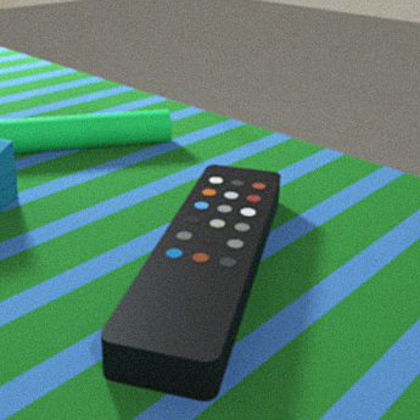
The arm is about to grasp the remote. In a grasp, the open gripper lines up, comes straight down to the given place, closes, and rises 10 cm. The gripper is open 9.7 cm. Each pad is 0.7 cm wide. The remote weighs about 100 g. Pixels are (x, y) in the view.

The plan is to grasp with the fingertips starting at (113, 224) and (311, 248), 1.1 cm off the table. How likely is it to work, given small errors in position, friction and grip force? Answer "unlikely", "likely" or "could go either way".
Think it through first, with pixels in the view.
Way in: clear.
The fingers overlap it by 0.6 cm from their tips.
Width at the pads: 4.3 cm
Once gripped, the pads press on it head-on.
Weight: about 100 g
Center of mass: (210, 252), 1.1 cm horizontally from the middle of where it's gripped
The pads can hold that.
Answer: likely
